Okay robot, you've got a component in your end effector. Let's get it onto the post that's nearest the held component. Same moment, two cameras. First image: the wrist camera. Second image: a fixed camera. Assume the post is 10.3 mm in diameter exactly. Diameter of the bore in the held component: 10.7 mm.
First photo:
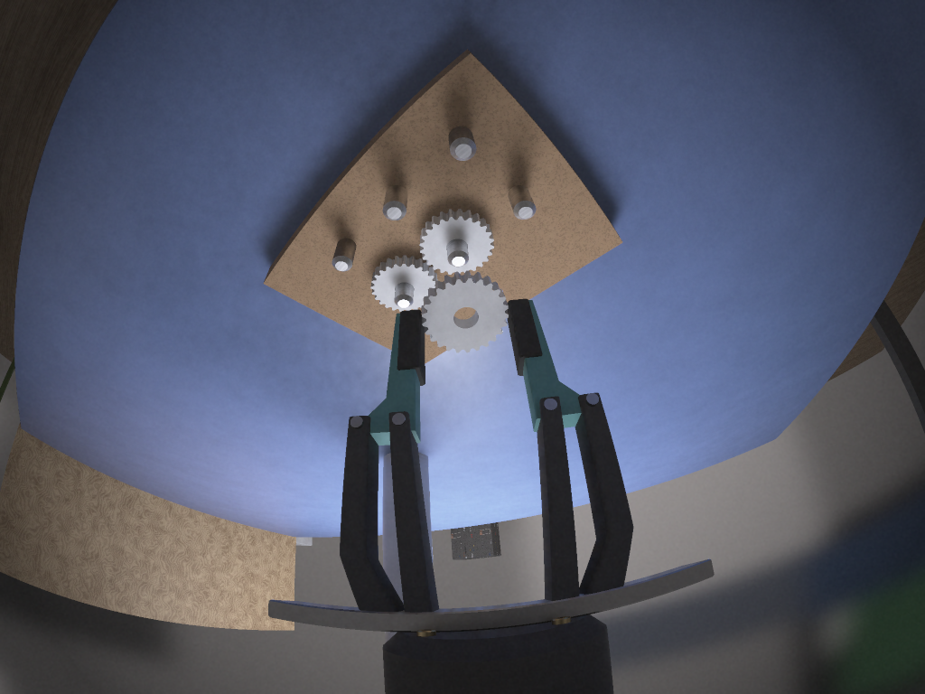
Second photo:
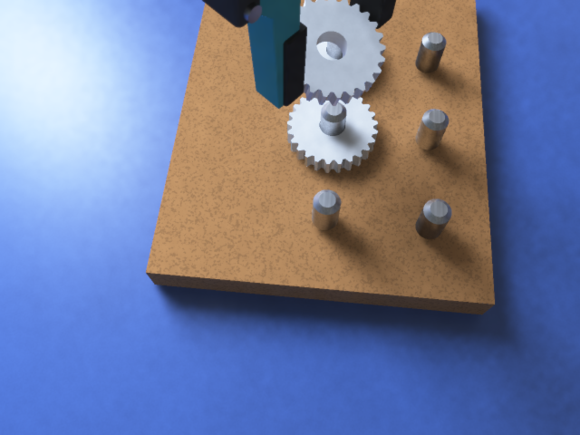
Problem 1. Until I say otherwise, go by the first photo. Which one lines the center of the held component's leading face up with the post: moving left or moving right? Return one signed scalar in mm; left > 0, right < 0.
0.4
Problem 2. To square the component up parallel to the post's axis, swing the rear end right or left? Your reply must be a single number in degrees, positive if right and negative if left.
-3.9
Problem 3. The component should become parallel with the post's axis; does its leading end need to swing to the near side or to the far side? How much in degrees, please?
Near side, 16.0°
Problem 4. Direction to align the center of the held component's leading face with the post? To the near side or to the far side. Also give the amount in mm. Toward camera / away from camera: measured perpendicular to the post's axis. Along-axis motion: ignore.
Near side, 5.1 mm
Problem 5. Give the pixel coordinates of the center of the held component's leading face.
[464, 309]
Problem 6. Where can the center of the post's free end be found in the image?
[458, 261]
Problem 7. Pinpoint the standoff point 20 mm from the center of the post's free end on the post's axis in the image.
[461, 290]
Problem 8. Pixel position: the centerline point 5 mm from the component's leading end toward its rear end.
[465, 315]
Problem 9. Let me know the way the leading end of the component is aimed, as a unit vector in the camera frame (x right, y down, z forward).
[-0.11, -0.60, 0.79]
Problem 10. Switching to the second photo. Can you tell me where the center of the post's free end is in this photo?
[334, 108]
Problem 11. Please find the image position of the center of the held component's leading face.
[327, 55]
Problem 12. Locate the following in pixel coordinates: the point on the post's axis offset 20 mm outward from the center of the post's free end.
[338, 75]
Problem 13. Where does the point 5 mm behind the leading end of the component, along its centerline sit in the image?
[330, 48]
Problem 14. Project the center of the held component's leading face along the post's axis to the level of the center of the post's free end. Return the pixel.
[324, 102]
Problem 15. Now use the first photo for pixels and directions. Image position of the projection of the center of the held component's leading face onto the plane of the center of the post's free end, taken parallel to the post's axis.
[460, 269]
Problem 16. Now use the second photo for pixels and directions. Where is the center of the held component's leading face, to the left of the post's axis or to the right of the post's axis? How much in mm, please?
Left, 4.3 mm
